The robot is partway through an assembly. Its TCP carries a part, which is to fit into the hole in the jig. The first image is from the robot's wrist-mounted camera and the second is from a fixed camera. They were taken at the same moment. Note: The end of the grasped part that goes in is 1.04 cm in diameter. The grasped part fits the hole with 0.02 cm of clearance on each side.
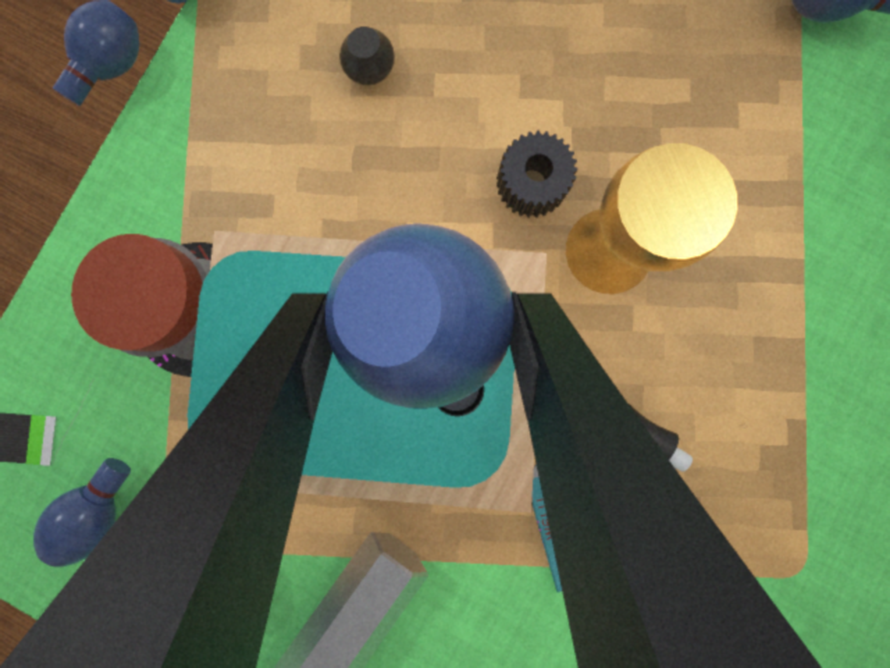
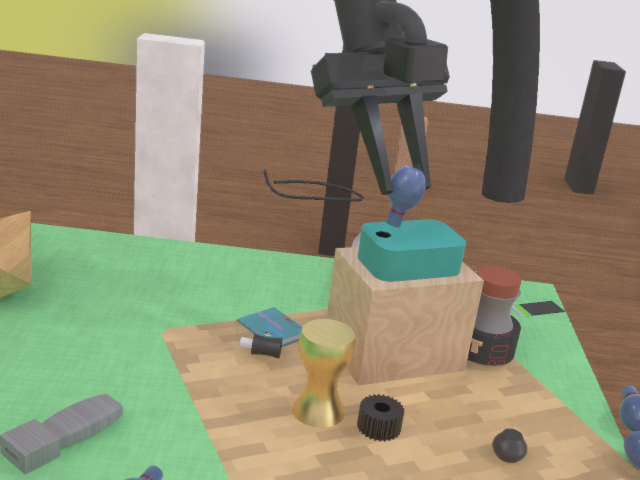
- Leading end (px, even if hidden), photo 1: (465, 327)
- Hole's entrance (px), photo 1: (457, 389)
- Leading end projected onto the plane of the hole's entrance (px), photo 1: (462, 332)
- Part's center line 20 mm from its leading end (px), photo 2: (403, 197)

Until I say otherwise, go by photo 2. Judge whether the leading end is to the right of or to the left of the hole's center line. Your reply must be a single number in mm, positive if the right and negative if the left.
6

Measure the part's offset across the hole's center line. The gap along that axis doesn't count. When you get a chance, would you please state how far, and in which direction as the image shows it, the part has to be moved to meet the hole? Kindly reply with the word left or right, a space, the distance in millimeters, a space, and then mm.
left 6 mm
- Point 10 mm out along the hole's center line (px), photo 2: (385, 221)
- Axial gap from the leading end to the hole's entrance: 13 mm

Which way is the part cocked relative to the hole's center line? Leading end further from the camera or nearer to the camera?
Nearer

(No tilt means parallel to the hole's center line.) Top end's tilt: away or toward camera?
away
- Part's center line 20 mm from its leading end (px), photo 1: (435, 320)
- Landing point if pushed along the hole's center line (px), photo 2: (390, 241)
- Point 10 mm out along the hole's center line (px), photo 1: (458, 390)
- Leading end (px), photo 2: (392, 224)

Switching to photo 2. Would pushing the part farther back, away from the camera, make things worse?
No

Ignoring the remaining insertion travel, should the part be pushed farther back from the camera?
Yes.
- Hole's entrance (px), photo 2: (383, 234)

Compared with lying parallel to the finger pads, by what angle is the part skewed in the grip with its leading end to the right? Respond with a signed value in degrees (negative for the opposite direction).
-17
